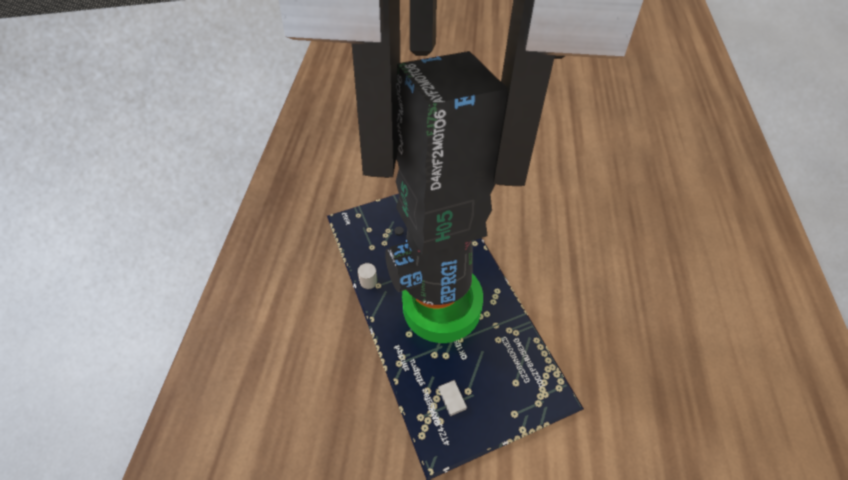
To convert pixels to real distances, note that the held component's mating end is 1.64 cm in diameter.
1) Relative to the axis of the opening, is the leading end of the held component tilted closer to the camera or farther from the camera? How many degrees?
8 degrees closer
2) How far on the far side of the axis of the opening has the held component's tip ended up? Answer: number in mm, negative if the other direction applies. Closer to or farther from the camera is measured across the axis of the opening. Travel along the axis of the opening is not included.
+1
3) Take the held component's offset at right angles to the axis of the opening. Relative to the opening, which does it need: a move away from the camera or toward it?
toward
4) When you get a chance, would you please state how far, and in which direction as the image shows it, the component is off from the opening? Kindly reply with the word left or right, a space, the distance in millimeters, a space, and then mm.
left 2 mm
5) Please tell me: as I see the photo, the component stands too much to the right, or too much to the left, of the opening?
Too much to the left
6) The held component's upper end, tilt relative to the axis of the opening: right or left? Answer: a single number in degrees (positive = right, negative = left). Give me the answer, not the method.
+1
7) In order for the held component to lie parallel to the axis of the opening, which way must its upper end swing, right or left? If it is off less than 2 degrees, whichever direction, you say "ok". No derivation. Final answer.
ok
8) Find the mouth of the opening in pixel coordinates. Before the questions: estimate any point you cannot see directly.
(442, 295)
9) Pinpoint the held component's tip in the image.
(435, 288)
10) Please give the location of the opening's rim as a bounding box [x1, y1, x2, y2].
[414, 271, 471, 321]
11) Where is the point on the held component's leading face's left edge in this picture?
(412, 287)
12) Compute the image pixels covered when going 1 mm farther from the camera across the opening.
2.7
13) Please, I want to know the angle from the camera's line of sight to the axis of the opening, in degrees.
29
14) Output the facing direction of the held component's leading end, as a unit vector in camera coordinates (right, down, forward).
[-0.03, 0.69, 0.73]
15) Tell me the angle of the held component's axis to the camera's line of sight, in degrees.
38
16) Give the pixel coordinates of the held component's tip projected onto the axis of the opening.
(442, 291)
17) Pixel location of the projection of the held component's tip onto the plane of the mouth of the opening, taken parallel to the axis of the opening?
(435, 293)
